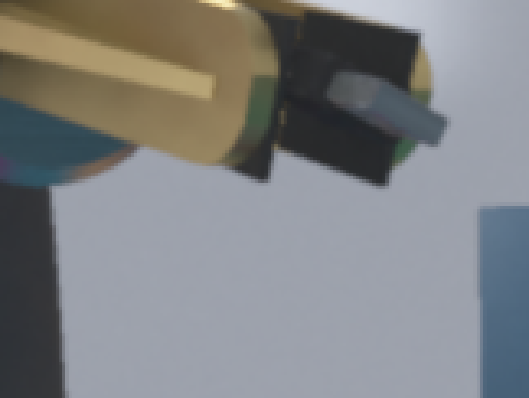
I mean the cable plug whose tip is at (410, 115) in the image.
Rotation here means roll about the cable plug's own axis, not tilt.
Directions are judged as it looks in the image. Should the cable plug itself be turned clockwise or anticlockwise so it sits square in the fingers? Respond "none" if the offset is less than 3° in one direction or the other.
anticlockwise
